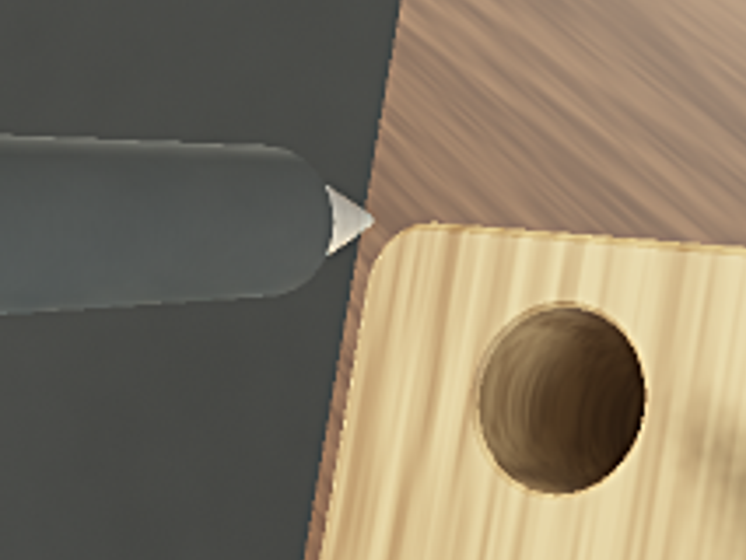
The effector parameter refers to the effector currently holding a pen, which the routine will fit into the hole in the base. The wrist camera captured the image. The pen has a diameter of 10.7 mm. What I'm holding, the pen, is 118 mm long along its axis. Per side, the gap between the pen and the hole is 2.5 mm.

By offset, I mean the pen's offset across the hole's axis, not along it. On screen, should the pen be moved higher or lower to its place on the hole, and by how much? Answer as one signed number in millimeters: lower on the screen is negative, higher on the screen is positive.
-10 mm
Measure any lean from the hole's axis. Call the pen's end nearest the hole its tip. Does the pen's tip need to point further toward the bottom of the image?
Yes
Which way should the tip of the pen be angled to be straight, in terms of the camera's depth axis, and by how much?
Toward the camera, 16°
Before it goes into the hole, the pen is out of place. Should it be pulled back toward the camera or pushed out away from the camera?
Pulled back
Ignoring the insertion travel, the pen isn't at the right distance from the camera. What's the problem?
It's too far from the camera.
